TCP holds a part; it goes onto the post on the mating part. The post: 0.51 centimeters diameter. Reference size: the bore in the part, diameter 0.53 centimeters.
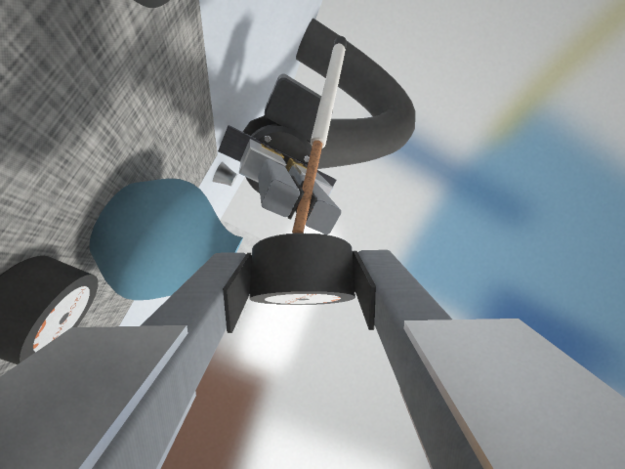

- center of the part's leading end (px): (302, 248)
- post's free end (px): (297, 232)
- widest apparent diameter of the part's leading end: 99 px
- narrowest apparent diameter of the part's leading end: 29 px
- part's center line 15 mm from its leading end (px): (302, 286)
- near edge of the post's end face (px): (298, 229)
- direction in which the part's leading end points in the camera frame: [-0.02, -0.94, 0.33]
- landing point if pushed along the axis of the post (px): (306, 229)
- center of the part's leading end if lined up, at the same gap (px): (293, 251)
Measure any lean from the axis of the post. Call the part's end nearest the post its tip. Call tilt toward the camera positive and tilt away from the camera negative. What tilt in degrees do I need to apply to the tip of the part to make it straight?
-8°
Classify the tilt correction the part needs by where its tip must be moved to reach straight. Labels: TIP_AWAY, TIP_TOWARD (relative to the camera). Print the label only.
TIP_AWAY
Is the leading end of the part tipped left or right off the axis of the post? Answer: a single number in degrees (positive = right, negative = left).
-12
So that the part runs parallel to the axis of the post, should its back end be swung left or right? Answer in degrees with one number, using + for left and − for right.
12
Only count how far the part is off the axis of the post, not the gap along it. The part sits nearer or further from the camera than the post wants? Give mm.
Nearer, 4.4 mm.
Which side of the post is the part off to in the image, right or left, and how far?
Right, 3.4 mm
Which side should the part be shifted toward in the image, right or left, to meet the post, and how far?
Left, 3.4 mm
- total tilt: 14°
